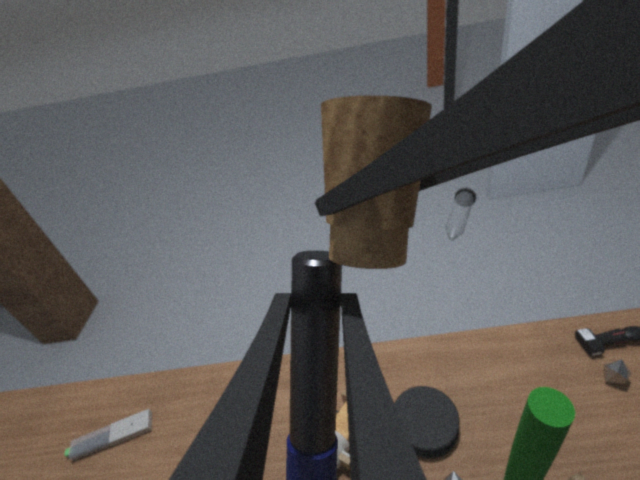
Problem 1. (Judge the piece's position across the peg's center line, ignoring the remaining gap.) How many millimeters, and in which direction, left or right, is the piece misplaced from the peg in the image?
13.7 mm, right

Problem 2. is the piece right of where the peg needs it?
yes

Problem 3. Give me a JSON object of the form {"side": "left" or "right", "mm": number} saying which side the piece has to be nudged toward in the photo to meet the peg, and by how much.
{"side": "left", "mm": 13.7}

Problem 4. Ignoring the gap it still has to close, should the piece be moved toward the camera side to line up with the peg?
No

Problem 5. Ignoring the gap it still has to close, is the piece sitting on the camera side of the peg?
Yes

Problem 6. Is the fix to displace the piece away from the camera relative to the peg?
Yes
